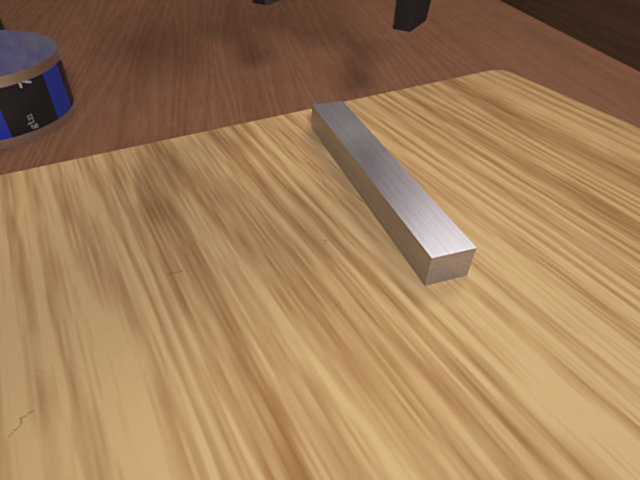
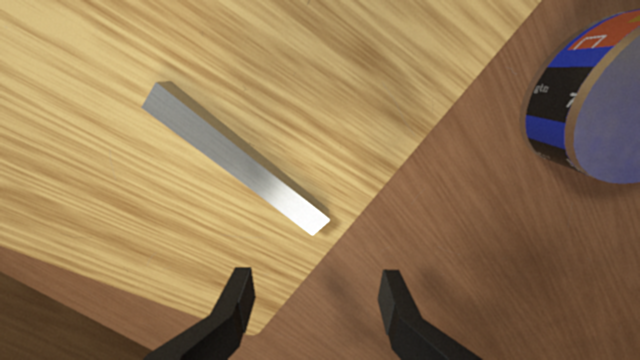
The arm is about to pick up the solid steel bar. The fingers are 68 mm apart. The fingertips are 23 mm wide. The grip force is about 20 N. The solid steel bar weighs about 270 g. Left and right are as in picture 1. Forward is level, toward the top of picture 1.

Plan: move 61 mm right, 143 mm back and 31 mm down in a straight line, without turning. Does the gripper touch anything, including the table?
No.
